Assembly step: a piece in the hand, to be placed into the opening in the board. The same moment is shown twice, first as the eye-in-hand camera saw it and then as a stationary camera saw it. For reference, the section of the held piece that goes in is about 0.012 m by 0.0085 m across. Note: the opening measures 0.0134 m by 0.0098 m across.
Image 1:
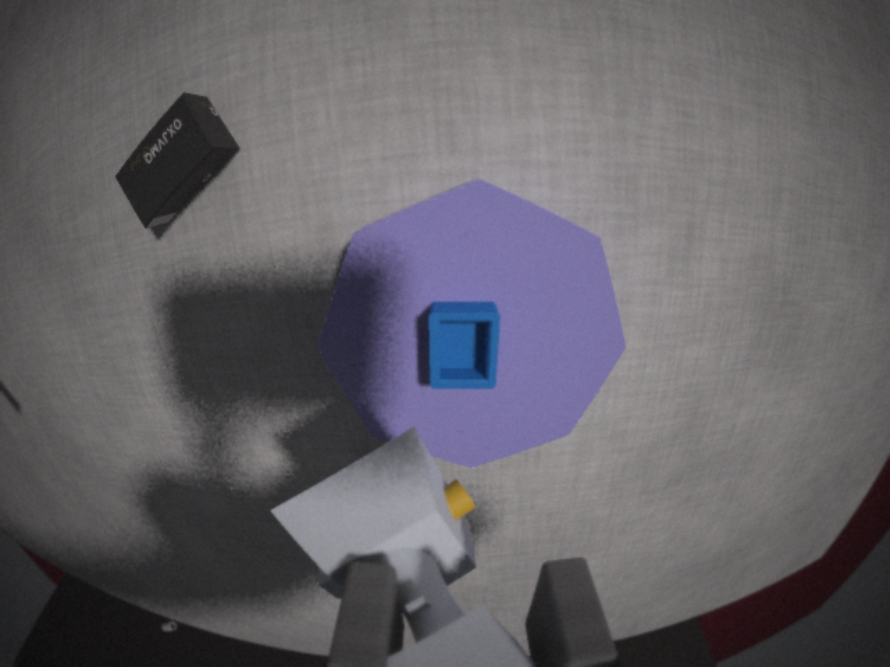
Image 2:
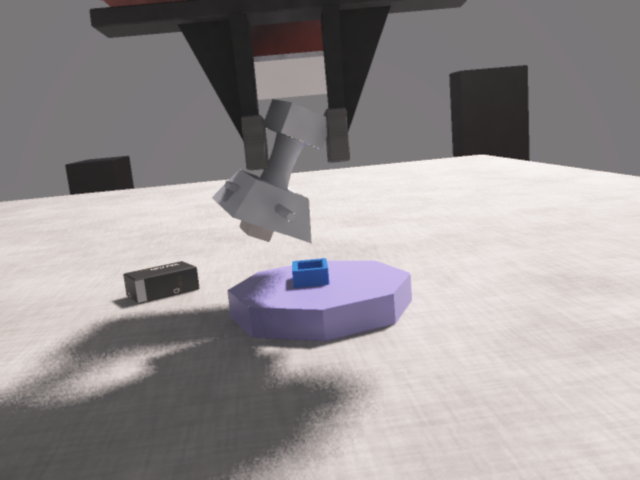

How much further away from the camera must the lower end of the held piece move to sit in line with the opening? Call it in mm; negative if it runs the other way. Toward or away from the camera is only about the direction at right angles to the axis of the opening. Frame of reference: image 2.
23.9
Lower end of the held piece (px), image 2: (253, 234)
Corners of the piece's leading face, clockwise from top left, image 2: (239, 227), (259, 234), (268, 242), (247, 235)
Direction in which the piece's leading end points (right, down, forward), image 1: [-0.45, -0.31, 0.84]
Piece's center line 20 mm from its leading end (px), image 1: (411, 576)
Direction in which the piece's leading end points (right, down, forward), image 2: [-0.37, 0.92, 0.11]
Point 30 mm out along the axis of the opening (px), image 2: (302, 189)
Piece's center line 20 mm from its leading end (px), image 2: (274, 181)
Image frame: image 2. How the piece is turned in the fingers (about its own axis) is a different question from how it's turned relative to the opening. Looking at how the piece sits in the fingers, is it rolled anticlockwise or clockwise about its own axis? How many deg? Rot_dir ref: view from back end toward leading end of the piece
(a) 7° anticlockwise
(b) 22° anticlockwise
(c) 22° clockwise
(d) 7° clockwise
b
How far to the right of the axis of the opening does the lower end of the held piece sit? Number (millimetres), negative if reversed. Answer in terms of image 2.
-19.5
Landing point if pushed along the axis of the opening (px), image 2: (259, 285)
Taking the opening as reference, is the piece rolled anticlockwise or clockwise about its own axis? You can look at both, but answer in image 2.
Anticlockwise
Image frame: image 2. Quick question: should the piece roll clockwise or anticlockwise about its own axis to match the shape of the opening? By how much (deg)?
21° clockwise
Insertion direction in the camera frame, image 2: [0.09, 0.98, 0.20]
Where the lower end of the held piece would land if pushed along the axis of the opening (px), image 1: (384, 445)
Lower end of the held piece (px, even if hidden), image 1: (373, 502)
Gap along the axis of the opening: 18.4 mm
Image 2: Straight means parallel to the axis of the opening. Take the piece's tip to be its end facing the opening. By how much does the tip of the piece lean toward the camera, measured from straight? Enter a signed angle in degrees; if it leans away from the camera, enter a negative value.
2°
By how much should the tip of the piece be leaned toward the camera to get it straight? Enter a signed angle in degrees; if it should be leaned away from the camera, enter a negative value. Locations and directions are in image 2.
-2°
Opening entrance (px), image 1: (464, 352)
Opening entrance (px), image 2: (309, 264)
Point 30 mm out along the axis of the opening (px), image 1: (473, 449)
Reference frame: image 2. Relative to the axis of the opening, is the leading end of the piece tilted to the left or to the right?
Left
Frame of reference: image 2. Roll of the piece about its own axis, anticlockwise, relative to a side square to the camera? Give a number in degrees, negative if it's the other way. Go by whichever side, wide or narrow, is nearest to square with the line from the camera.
20
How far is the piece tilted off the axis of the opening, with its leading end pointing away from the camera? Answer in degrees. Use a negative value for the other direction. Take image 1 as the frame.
7
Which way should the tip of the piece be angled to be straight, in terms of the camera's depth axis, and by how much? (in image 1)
Toward the camera, 7°
